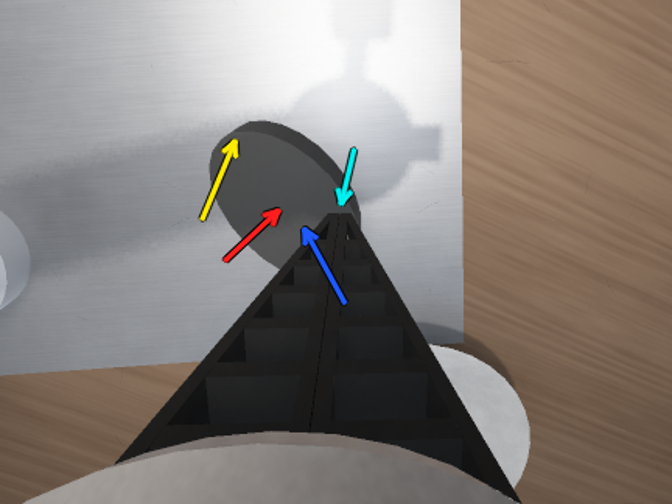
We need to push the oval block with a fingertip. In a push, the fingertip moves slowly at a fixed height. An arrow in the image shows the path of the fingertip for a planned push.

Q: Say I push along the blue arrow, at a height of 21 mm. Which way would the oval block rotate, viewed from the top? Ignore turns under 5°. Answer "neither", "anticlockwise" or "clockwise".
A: neither
